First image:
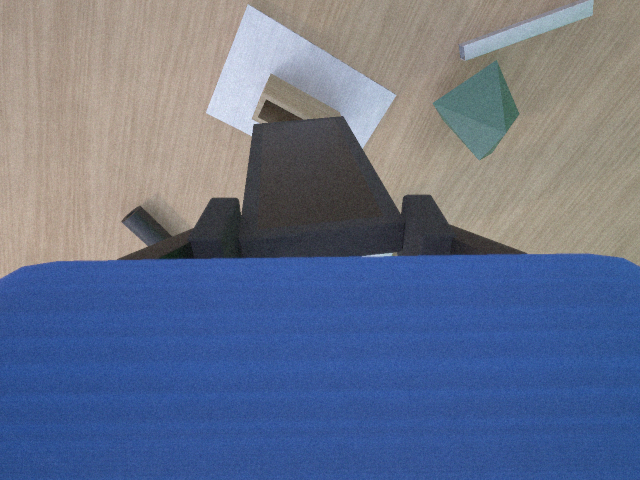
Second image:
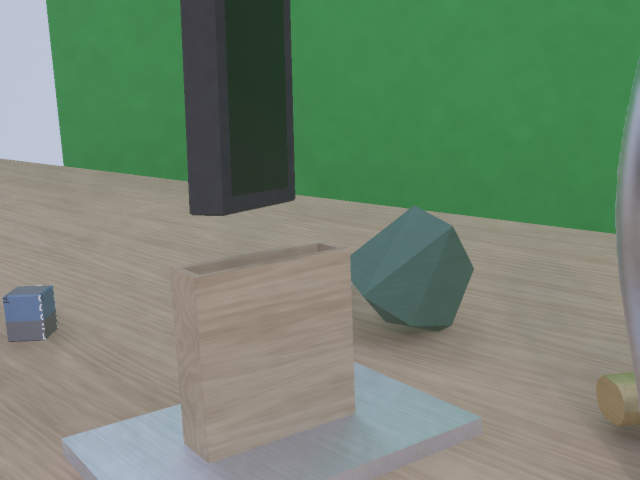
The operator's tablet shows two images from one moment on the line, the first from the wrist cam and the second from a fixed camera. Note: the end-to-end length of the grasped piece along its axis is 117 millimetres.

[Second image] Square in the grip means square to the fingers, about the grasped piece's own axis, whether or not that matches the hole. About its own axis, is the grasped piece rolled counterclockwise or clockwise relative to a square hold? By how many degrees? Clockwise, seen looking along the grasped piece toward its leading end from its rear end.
Counterclockwise, 3°
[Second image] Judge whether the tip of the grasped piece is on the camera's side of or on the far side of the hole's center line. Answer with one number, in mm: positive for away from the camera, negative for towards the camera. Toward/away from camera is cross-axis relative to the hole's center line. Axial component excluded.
2.1
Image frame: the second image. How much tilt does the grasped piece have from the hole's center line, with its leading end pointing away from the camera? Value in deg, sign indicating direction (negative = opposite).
-4
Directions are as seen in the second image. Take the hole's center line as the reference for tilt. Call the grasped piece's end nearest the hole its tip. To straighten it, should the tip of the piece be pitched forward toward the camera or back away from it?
The tip should be pitched back away from the camera.
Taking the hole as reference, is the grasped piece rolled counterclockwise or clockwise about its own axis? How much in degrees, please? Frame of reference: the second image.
Counterclockwise, 32°
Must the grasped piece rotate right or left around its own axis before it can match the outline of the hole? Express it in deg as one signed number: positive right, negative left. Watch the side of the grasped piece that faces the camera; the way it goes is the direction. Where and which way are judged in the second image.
-32
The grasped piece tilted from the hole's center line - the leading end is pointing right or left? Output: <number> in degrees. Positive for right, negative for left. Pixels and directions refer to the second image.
-1
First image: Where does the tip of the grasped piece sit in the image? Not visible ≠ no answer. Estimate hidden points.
[299, 129]
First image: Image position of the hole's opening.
[300, 128]
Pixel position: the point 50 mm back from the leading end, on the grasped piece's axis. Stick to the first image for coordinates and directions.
[306, 163]
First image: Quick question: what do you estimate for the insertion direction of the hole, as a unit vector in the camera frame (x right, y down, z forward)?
[-0.04, -0.55, 0.83]
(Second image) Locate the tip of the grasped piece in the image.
[246, 207]
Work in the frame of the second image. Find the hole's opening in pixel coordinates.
[262, 257]
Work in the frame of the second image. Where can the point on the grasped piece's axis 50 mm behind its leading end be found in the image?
[241, 42]
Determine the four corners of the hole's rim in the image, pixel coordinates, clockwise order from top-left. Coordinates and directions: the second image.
[181, 268], [317, 242], [337, 248], [199, 274]
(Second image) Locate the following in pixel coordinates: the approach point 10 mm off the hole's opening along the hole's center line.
[261, 226]
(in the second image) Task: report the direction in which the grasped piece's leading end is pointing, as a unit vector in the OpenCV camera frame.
[0.02, 0.99, 0.14]
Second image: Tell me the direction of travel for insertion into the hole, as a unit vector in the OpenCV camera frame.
[0.04, 0.98, 0.20]
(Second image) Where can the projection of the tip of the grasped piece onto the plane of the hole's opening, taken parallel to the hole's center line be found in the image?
[249, 256]
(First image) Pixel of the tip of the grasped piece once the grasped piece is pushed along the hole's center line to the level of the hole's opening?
[299, 121]
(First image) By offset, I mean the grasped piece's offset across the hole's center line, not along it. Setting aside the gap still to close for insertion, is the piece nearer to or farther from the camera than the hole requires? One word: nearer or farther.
nearer
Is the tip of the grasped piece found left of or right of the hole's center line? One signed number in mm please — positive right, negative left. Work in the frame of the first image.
-0.5
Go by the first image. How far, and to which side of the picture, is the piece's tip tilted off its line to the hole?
4° to the left
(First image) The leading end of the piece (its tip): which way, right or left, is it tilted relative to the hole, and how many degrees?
Left, 4°
